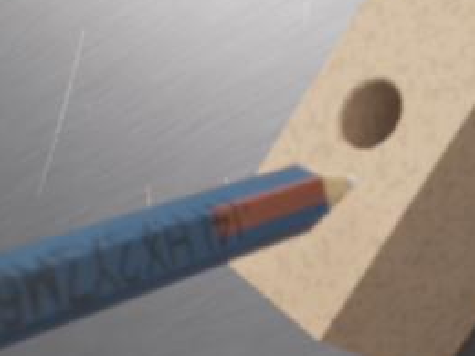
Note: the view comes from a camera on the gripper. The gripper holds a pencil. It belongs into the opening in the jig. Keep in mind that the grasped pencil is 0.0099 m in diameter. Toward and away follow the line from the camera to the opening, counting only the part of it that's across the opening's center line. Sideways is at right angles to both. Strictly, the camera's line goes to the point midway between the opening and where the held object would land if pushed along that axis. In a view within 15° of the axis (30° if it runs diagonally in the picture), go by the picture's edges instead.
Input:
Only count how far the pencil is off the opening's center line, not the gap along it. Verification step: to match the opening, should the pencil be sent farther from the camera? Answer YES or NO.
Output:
YES
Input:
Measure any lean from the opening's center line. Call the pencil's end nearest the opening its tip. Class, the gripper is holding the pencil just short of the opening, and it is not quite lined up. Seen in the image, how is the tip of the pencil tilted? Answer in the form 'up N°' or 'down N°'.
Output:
up 25°
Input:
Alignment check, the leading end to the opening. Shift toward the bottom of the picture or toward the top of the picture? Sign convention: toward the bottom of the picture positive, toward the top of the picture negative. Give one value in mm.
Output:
-10
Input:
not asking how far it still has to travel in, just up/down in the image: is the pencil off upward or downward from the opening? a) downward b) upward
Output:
a
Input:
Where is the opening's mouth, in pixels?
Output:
[369, 113]
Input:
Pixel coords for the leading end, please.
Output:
[356, 180]
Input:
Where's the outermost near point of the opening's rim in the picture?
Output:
[393, 128]
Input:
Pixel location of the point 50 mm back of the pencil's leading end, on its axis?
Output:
[121, 259]
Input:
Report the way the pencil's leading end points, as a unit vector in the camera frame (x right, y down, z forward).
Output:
[0.62, -0.32, 0.72]
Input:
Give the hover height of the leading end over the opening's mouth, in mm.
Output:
9 mm
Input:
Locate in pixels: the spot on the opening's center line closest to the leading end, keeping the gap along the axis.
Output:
[338, 92]
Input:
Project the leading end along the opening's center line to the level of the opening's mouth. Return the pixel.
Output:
[387, 198]
